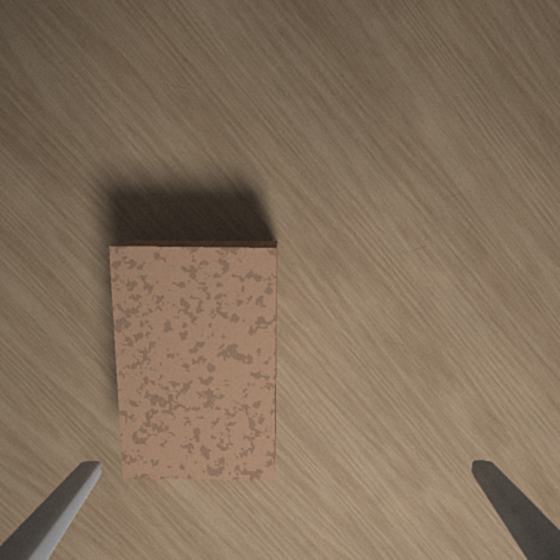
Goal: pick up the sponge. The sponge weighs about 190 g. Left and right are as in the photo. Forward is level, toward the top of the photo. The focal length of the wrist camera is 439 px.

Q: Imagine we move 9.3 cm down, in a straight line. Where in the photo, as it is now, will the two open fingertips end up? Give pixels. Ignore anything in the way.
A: (176, 356) and (393, 355)

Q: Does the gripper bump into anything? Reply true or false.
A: true

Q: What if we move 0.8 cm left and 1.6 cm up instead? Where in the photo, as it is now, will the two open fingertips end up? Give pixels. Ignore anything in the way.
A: (45, 504) and (467, 504)

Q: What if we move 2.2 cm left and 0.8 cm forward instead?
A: (25, 443) and (398, 442)
